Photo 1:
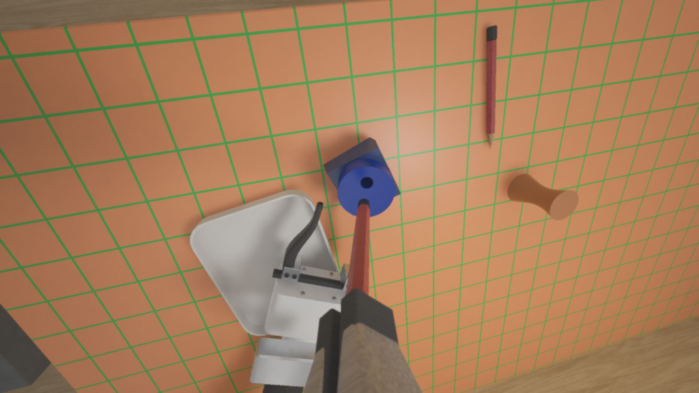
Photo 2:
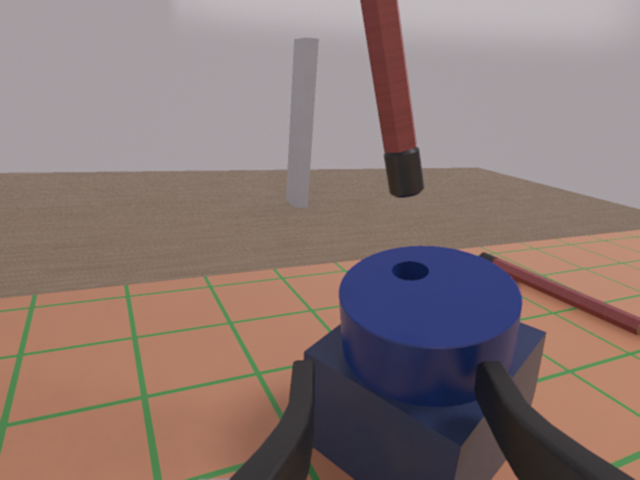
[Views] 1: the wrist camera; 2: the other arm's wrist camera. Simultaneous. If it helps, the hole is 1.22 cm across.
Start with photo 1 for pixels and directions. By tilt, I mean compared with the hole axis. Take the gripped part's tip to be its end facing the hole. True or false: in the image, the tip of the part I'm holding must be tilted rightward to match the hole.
False
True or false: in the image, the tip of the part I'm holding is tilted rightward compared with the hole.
True
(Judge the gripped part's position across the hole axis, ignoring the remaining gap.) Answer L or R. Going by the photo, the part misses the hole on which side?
L
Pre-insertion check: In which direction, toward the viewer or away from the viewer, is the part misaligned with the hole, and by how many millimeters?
Away from the viewer, 5 mm
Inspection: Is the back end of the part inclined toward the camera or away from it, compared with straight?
The back end is inclined 9° toward the camera.
